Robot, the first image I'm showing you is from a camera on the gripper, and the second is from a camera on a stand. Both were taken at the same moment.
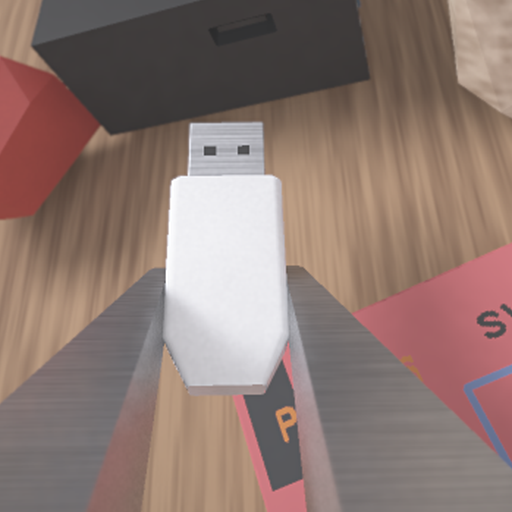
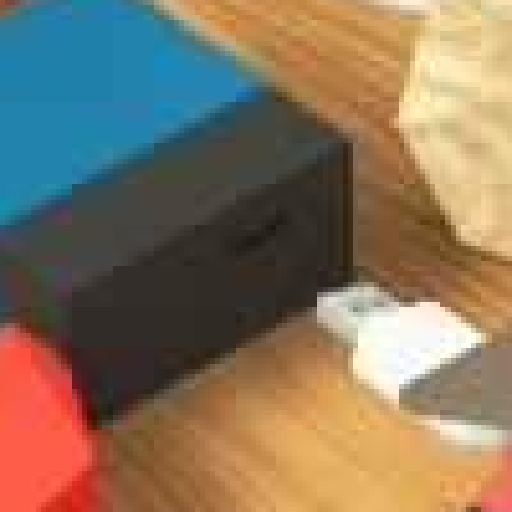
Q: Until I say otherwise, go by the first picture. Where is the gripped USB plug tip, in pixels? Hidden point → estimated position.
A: (227, 130)

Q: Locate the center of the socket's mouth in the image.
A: (242, 30)

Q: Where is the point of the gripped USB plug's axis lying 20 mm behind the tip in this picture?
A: (227, 237)

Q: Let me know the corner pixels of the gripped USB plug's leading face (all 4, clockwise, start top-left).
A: (190, 122), (263, 121), (262, 137), (192, 138)

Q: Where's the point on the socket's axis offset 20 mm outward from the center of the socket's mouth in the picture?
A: (244, 112)

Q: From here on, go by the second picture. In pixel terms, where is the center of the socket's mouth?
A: (258, 235)

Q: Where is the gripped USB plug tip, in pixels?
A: (342, 300)

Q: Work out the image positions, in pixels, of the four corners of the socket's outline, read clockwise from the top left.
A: (229, 238), (286, 207), (286, 231), (231, 262)

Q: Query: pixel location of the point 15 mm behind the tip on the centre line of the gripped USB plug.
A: (405, 344)

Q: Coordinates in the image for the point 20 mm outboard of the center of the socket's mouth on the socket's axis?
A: (337, 289)

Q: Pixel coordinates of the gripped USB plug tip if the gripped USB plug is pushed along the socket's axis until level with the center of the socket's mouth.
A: (246, 233)

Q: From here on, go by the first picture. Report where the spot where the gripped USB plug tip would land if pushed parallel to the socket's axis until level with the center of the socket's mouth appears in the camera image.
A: (227, 27)

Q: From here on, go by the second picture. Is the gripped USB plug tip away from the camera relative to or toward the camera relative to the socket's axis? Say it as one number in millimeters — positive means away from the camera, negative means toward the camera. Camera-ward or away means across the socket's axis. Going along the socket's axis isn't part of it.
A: -2.9

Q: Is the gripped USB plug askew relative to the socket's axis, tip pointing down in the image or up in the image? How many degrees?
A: 0°

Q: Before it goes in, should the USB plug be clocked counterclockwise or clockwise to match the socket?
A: counterclockwise
